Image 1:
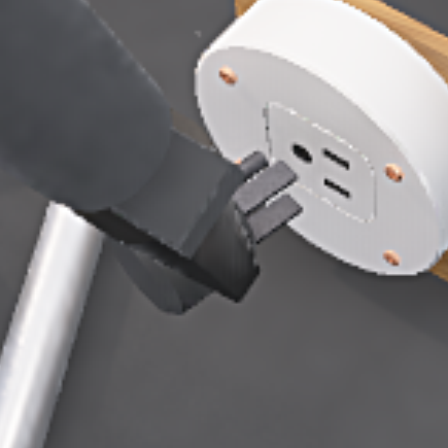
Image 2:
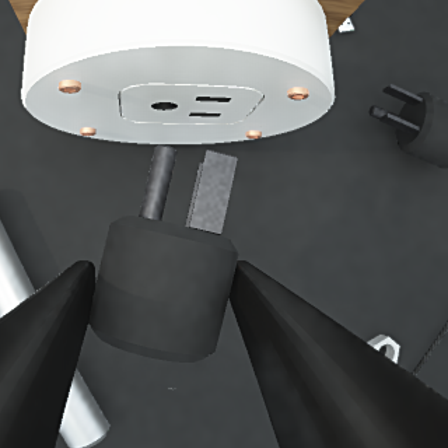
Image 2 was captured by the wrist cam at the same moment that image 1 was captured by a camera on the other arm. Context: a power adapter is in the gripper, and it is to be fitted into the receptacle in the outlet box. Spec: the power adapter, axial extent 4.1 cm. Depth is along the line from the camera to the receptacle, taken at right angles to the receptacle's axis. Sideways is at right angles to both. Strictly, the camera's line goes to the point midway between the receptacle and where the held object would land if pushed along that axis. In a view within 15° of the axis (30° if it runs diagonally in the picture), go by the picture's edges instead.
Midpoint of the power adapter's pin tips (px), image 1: (279, 172)
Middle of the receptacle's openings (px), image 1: (320, 164)
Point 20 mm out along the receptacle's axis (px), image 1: (271, 219)
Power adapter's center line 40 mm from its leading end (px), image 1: (141, 268)
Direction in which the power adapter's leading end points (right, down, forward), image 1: [0.75, -0.58, 0.32]
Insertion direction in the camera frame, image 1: [0.58, -0.72, 0.39]
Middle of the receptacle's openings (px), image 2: (188, 106)
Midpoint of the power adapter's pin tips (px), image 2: (193, 153)
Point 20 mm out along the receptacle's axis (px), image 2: (189, 186)
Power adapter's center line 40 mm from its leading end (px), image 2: (150, 339)
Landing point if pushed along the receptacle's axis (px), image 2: (192, 88)
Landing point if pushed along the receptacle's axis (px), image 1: (316, 131)
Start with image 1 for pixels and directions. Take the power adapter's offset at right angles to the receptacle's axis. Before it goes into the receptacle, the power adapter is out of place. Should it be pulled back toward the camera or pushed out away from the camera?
Pushed out
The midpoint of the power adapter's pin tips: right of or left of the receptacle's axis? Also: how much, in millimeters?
Left, 6.1 mm
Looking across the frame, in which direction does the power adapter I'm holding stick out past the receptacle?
To the left.
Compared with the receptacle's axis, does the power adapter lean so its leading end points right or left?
Right
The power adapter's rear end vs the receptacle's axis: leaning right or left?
Left
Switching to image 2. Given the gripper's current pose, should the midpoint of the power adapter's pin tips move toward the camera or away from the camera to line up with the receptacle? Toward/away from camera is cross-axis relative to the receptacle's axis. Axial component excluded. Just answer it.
Away
